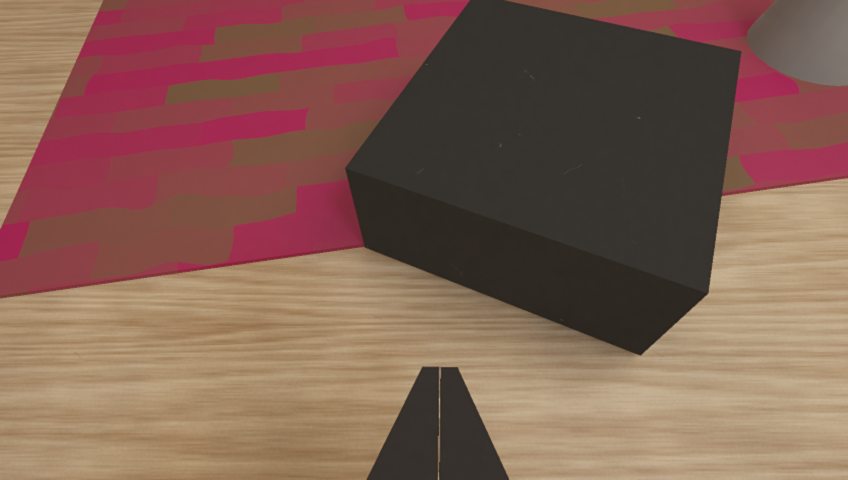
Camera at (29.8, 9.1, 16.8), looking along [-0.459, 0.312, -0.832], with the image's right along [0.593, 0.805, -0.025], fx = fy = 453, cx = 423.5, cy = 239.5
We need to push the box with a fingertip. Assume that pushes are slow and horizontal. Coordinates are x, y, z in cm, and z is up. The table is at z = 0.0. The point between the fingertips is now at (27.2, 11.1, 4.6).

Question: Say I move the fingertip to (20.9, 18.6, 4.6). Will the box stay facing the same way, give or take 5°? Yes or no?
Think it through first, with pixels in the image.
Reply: The push goes from (439, 389) to (494, 135).
In the image, it goes mostly up.
The center of mass is at (547, 152). Projected to the push's height, it's at (557, 116).
The push's line passes left of the center of mass.
Pushing up, left of the center of mass, turns it clockwise.
Answer: No
